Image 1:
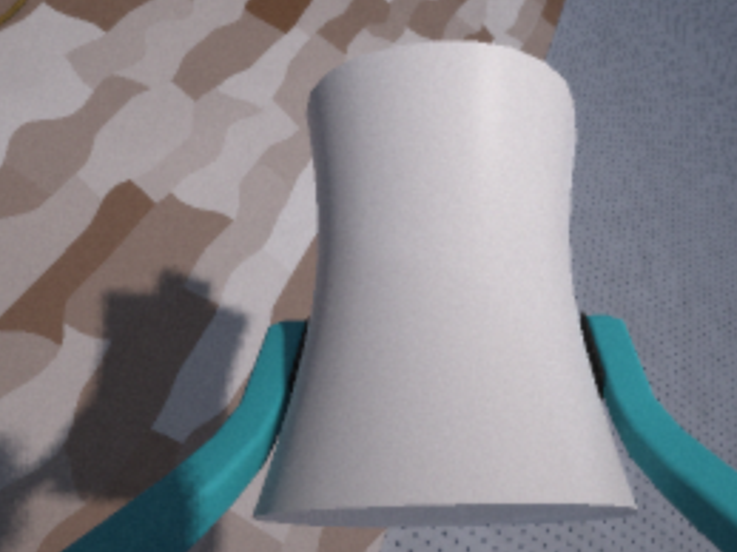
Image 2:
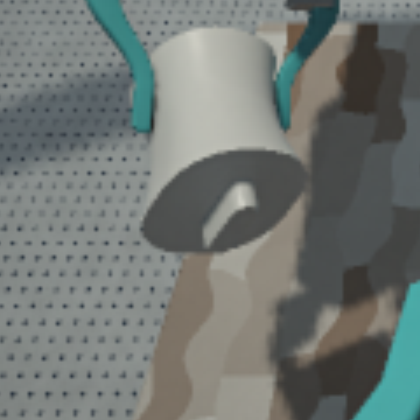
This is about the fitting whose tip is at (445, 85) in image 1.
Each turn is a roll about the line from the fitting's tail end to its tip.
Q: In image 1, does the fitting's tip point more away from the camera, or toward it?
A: Away

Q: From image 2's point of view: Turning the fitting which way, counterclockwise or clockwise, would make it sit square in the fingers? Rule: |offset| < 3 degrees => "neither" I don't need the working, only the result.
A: Counterclockwise

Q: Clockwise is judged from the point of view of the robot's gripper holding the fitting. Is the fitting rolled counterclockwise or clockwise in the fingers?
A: Counterclockwise

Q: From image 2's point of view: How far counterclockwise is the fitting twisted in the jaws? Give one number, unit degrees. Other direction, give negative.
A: -11

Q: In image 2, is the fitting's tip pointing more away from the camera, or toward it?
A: Toward
